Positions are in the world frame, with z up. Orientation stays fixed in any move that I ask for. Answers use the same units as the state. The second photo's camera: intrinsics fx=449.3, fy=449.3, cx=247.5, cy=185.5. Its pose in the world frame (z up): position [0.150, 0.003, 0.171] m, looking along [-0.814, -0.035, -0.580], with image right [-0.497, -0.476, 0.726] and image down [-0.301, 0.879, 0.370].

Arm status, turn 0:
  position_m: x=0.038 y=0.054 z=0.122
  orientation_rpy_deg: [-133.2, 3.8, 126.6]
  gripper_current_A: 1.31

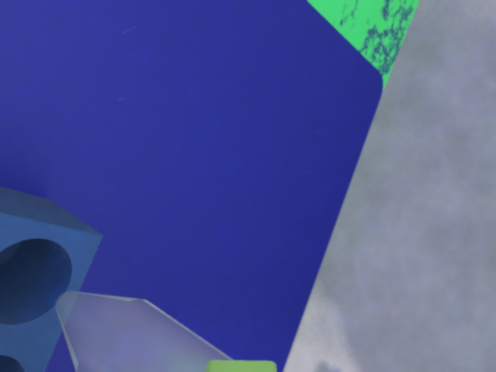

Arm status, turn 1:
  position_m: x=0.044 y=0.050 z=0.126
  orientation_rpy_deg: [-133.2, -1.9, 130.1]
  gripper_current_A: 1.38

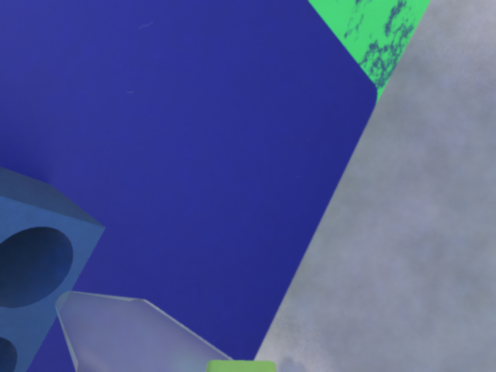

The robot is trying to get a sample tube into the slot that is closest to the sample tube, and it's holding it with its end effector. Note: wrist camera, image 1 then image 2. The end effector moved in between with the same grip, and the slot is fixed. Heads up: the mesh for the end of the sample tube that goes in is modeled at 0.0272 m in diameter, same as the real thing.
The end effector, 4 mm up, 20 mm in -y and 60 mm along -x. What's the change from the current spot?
x=-0.060 y=-0.020 z=0.004
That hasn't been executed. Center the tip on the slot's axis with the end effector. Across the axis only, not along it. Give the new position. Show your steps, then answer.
Now at x=0.044 y=0.050 z=0.126
Move by x=0.002 y=0.000 z=0.000
x: 0.044 + 0.002 = 0.046
y: 0.050 + 0.000 = 0.050
z: 0.126 + 0.000 = 0.126
=> x=0.046 y=0.050 z=0.126
